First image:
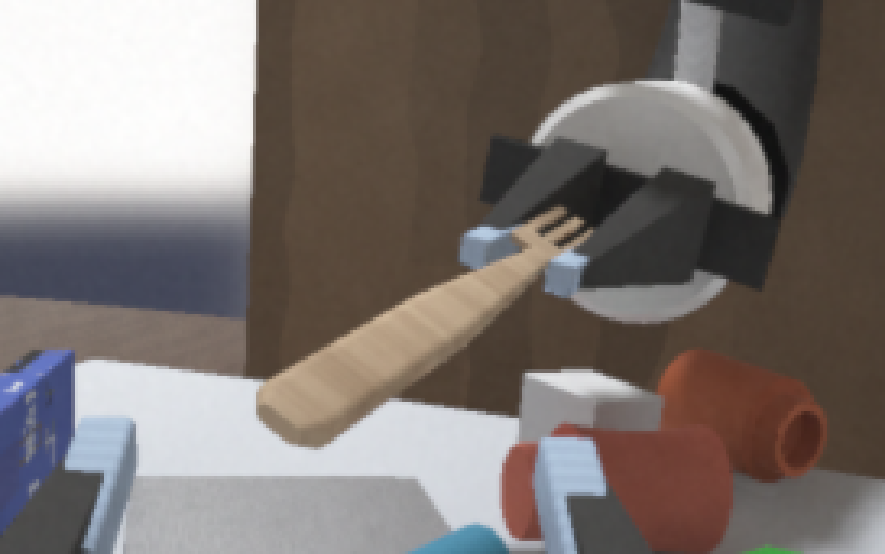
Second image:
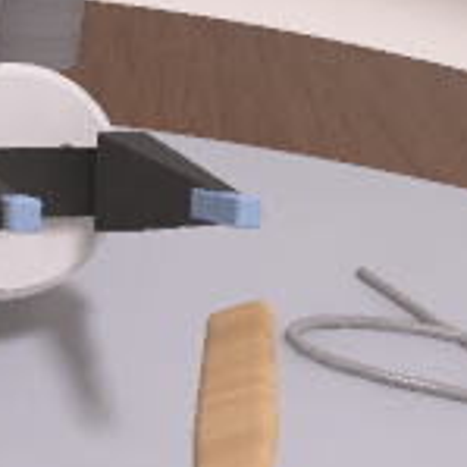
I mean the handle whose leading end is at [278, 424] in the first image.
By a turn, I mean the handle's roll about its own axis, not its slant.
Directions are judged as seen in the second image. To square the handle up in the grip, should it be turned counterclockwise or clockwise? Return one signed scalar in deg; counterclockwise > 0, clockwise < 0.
-19

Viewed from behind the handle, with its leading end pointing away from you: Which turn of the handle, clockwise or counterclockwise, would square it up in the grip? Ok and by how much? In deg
19° clockwise

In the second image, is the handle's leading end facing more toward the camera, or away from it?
away
